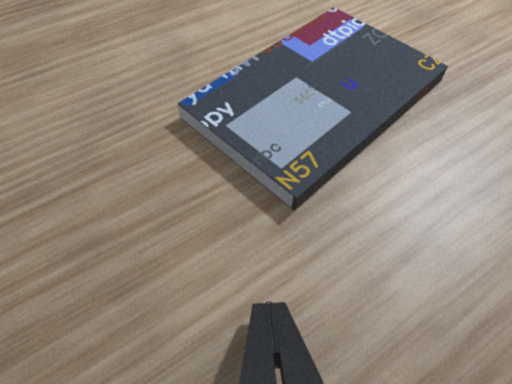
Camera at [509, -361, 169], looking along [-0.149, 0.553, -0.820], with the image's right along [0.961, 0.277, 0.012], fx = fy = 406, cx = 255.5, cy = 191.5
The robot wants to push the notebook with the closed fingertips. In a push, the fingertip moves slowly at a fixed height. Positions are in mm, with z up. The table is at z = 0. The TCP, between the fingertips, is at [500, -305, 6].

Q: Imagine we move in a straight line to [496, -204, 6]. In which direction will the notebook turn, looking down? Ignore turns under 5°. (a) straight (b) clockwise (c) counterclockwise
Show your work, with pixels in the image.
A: The push goes from [268, 308] to [309, 132].
In the image, it goes mostly up.
The center of mass is at [317, 91].
The push's line passes through the center of mass.
Pushing up, through the center of mass, slides it with almost no turn.
Answer: a

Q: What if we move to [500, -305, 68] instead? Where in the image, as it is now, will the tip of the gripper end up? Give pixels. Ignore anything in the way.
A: [277, 234]
